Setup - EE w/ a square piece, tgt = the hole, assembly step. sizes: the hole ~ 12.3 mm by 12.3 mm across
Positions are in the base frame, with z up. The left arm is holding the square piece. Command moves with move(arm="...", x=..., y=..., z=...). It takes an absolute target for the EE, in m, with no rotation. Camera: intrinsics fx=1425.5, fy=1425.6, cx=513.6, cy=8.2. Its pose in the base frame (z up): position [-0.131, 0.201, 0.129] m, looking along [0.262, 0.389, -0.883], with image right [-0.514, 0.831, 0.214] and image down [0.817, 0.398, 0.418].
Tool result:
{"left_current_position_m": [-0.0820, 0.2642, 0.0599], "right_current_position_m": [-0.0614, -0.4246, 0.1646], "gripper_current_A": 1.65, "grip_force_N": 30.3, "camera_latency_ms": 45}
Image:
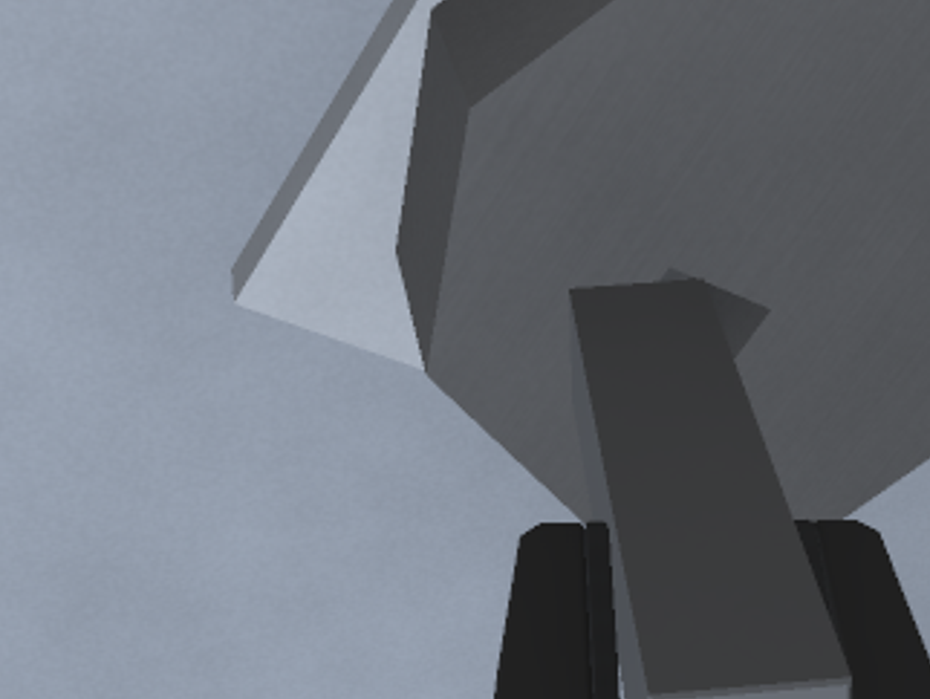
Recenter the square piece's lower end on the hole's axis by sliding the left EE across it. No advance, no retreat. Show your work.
Now at [-0.0820, 0.2642, 0.0599]
Move by [0.0033, 0.0116, 0.0000]
x: -0.0820 + 0.0033 = -0.0787
y: 0.2642 + 0.0116 = 0.2758
z: 0.0599 + 0.0000 = 0.0599
Final answer: move(arm="left", x=-0.0787, y=0.2758, z=0.0599)
